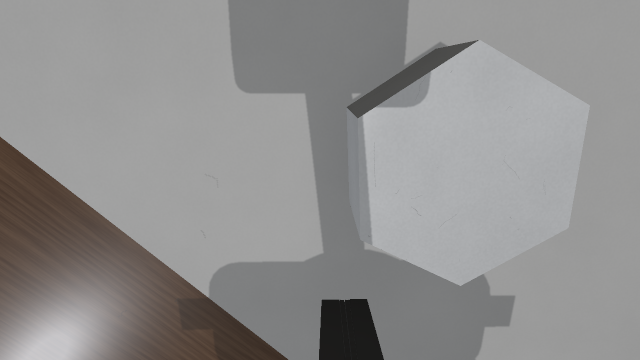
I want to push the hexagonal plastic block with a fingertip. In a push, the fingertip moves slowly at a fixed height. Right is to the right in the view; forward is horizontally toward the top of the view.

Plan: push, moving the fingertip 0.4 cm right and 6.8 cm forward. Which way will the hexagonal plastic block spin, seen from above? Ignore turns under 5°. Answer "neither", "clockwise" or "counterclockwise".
clockwise

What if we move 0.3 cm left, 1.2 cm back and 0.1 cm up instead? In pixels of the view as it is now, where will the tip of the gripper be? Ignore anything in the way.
[334, 351]

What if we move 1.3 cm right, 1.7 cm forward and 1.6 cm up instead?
[393, 308]

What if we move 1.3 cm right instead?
[380, 319]
